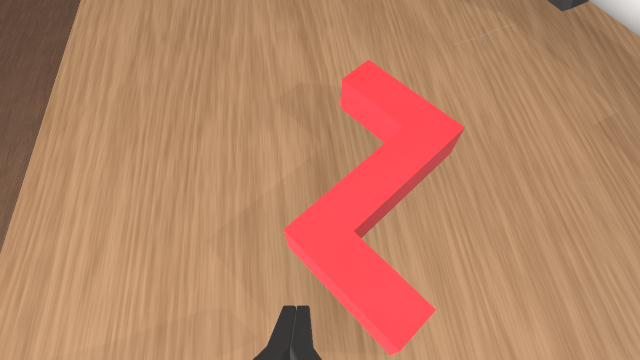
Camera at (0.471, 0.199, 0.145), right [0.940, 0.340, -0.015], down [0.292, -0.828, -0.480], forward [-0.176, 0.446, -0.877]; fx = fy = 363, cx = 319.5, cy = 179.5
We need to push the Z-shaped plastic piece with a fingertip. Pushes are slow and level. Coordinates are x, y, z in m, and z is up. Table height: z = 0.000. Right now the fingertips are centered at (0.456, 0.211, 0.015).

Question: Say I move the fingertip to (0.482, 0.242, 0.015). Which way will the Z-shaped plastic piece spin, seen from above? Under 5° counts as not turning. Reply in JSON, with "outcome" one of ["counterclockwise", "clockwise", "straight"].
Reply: {"outcome": "counterclockwise"}

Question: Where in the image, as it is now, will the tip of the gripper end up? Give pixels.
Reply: (395, 262)

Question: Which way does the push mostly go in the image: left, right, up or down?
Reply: right

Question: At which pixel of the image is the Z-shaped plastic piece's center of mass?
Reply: (377, 186)

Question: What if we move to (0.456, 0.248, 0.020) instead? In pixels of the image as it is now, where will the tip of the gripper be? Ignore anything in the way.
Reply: (332, 219)
